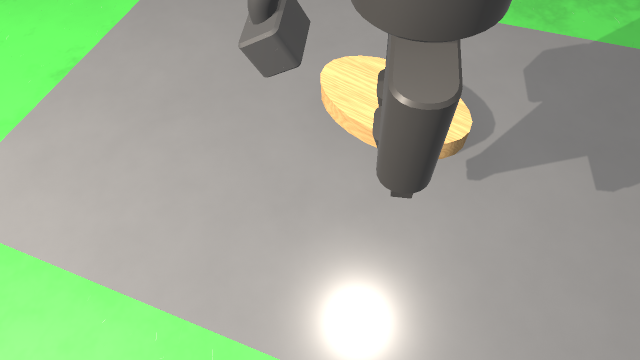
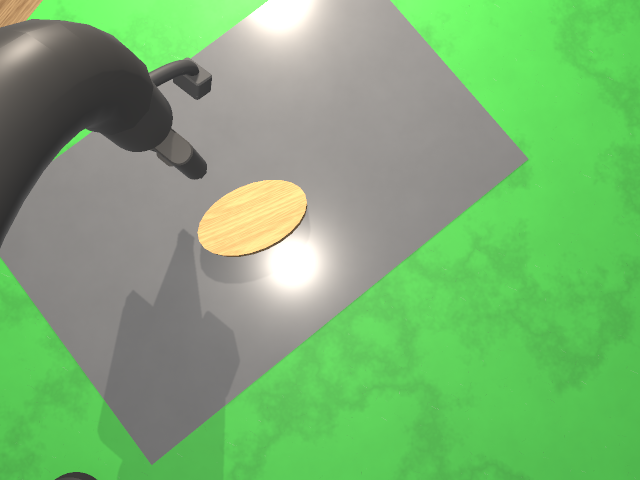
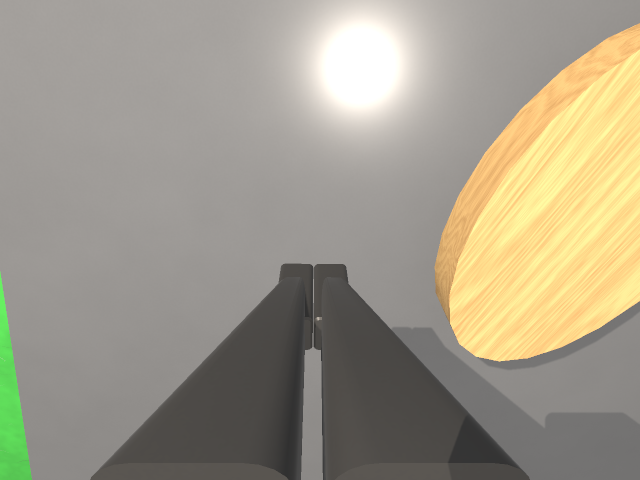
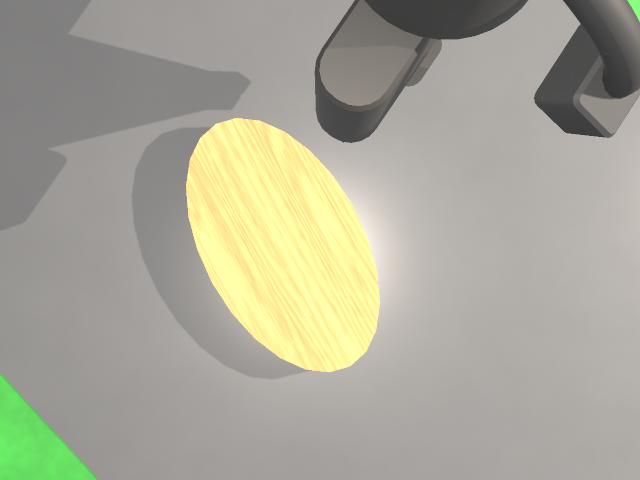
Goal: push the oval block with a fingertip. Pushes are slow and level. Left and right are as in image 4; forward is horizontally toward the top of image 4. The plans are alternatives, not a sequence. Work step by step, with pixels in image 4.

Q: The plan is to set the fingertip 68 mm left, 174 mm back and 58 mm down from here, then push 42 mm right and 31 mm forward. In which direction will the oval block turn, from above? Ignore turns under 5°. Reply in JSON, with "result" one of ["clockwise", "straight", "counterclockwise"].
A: Center of mass: (283, 244)
Path: (270, 387) to (342, 334)
Looking along the push, its line passes 62 mm right of the center of mass.
Pushing on the right turns it counterclockwise.
Answer: {"result": "counterclockwise"}

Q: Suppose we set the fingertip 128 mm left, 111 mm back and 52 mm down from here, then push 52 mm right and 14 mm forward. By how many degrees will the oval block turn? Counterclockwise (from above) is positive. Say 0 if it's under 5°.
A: Center of mass: (283, 244)
Path: (166, 277) to (257, 252)
The line of the push goes through the center of mass.
That leaves almost no lever to turn it.
Answer: 0

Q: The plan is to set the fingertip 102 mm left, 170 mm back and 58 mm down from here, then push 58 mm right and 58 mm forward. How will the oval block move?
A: Center of mass: (283, 244)
Path: (213, 379) to (314, 279)
Looking along the push, its line passes 26 mm right of the center of mass.
Pushing on the right turns it counterclockwise.
Answer: It slides, and turns counterclockwise by about 30° (seen from above).

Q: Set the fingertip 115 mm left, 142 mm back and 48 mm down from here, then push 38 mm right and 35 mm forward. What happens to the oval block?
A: Center of mass: (283, 244)
Path: (186, 332) to (255, 270)
The line of the push goes through the center of mass.
That leaves almost no lever to turn it.
Answer: It slides along with almost no turn.
